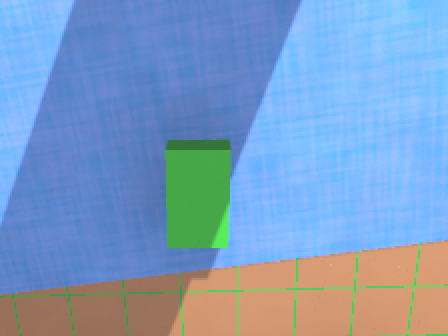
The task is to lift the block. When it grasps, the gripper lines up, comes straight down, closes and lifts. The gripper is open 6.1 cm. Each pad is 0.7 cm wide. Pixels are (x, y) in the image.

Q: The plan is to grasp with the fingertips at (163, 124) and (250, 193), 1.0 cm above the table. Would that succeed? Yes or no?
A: No
